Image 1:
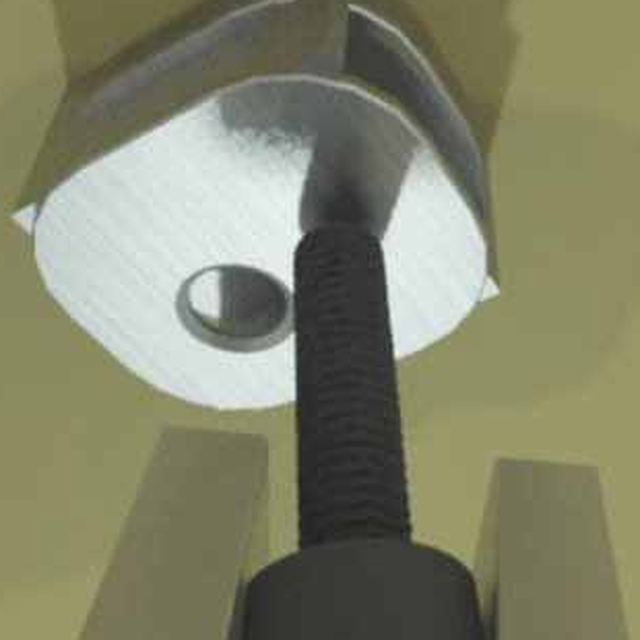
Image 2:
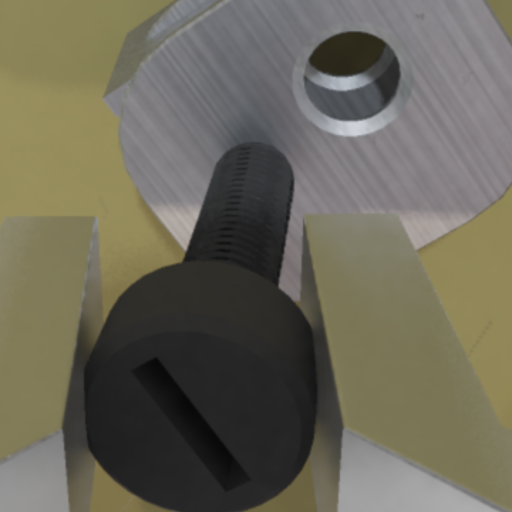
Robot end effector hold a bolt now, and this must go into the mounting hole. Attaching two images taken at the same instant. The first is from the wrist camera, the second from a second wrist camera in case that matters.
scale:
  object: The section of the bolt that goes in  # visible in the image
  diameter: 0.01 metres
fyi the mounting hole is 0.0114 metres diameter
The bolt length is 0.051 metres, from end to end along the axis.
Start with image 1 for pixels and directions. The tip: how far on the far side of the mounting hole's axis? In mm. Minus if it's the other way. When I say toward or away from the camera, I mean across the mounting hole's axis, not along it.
-12.6
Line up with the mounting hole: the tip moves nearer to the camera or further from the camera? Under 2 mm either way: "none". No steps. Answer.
Further
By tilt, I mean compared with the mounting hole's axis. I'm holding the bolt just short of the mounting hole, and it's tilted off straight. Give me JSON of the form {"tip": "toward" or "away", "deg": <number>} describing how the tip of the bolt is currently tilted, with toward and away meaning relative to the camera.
{"tip": "toward", "deg": 2}
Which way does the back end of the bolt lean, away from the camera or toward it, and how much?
Away from the camera, 2 degrees.
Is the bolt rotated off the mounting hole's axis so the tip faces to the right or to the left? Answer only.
Left
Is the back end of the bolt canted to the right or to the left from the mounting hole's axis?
Right
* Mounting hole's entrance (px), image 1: [237, 310]
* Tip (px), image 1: [338, 255]
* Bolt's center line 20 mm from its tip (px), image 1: [347, 400]
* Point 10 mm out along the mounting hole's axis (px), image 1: [226, 373]
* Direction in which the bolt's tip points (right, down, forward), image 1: [-0.10, -0.74, 0.66]
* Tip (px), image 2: [254, 178]
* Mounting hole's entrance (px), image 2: [352, 80]
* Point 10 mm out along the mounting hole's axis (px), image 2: [359, 111]
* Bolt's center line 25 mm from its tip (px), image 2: [230, 274]
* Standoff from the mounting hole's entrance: 2.9 mm
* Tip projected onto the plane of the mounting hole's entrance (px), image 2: [254, 168]
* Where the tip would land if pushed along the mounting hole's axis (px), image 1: [339, 237]
